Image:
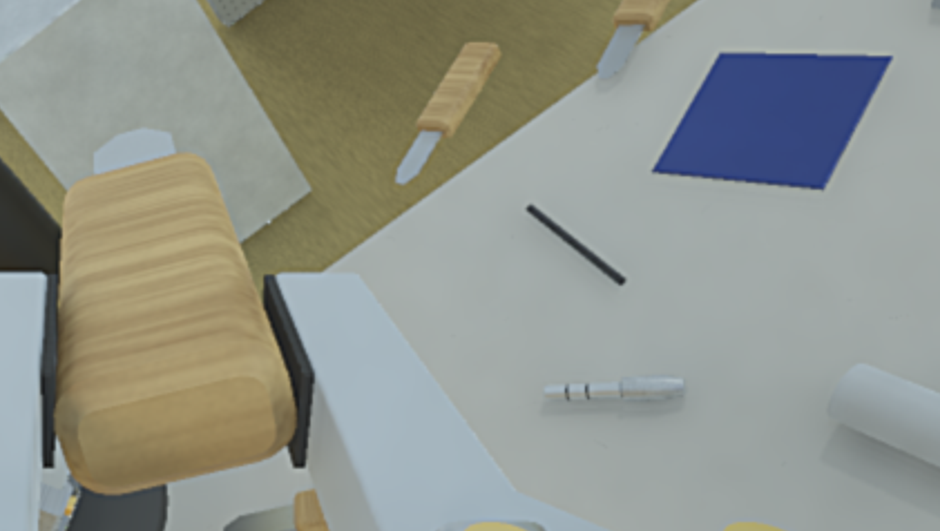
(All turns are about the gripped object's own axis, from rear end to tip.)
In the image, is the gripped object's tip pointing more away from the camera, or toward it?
Away
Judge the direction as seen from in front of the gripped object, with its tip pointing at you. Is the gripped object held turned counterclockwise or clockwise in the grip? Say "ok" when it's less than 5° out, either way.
Clockwise
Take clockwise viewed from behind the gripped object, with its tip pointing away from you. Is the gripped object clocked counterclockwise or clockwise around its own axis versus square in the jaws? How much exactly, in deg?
Counterclockwise, 15°
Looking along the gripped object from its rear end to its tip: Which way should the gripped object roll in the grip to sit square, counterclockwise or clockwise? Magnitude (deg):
Clockwise, 15°
